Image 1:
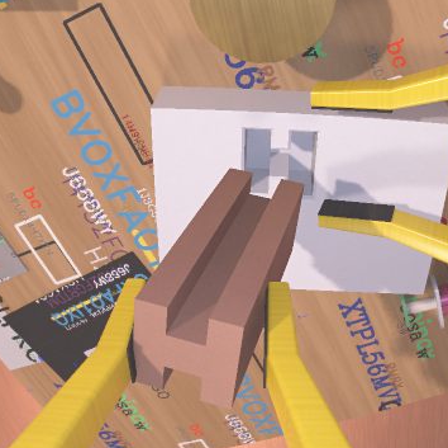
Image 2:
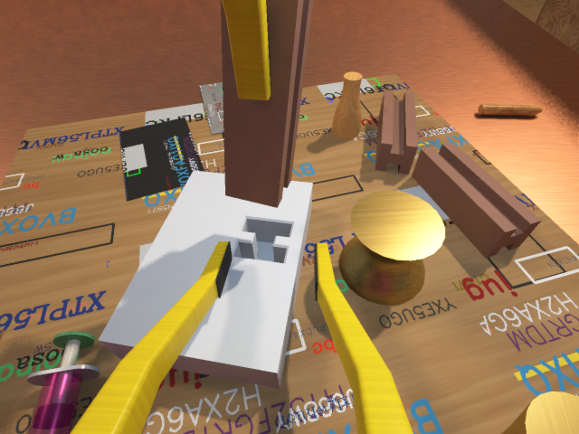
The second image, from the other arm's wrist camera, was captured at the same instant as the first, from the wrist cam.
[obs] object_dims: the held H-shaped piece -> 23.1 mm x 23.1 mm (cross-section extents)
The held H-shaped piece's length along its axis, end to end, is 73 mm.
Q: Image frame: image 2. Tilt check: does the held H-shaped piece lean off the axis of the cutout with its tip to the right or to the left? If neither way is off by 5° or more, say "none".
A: left
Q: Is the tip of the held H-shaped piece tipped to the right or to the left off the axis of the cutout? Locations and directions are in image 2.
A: left
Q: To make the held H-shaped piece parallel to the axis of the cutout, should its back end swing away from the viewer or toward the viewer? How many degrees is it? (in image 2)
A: 9° toward
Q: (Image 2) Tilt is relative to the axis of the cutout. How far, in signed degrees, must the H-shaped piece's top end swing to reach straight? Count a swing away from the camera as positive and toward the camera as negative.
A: -9°
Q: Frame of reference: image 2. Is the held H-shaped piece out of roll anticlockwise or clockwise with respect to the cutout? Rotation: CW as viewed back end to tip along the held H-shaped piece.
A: clockwise
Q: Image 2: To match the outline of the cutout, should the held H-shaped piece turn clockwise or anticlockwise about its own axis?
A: anticlockwise
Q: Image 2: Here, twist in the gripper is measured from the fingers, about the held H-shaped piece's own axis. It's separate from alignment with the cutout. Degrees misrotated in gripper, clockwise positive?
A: +7°
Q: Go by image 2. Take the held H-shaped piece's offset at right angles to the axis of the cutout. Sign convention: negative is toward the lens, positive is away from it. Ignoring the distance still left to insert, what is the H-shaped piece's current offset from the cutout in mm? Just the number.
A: 5.2
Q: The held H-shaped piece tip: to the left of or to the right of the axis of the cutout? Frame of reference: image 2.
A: right
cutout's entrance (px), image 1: [279, 164]
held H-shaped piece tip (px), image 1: [261, 209]
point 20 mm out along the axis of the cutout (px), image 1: [279, 192]
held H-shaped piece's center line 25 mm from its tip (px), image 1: [241, 248]
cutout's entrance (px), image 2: [263, 238]
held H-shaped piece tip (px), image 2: [259, 187]
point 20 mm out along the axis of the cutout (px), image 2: [260, 211]
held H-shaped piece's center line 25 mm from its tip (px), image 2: [262, 135]
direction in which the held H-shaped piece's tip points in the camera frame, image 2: [-0.10, 0.78, 0.62]
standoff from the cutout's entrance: 30.3 mm
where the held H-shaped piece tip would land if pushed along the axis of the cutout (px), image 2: [264, 230]
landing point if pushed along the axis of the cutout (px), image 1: [264, 165]
